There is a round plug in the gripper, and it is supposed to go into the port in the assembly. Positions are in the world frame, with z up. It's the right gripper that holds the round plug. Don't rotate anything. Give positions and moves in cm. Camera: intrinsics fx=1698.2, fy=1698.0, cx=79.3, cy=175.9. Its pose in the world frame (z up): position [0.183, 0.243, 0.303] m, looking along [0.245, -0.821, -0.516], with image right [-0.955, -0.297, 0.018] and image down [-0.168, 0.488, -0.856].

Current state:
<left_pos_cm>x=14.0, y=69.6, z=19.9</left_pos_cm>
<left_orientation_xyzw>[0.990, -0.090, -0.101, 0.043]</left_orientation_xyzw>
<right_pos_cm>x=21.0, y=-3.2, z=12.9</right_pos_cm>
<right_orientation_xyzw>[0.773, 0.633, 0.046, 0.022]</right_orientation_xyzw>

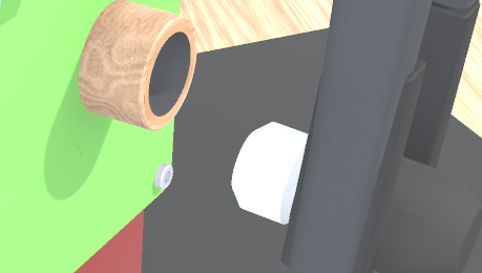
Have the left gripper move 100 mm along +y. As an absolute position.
x=14.0, y=79.6, z=19.9
